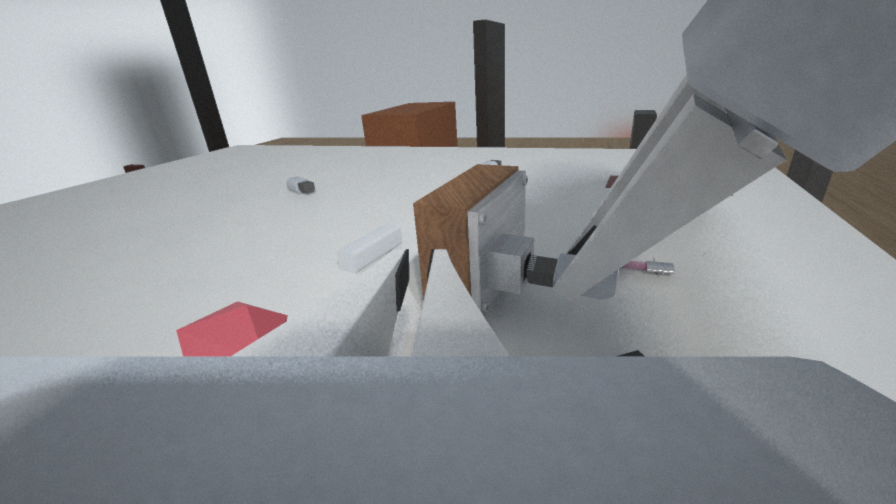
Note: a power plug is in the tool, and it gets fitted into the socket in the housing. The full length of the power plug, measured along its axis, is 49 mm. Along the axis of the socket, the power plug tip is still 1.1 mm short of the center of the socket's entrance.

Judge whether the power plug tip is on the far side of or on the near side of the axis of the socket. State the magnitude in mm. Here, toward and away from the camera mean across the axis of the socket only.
Unclear from this view: probably between 4 mm to the near side and 7 mm to the far side. A closer look or another angle would help.

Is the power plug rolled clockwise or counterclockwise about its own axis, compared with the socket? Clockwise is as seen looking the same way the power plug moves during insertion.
Counterclockwise
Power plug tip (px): [529, 267]
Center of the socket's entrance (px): [527, 265]
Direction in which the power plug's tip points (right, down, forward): [-0.89, -0.14, 0.43]
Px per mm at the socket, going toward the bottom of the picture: 1.7
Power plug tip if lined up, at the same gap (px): [529, 265]
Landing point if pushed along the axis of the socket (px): [528, 267]
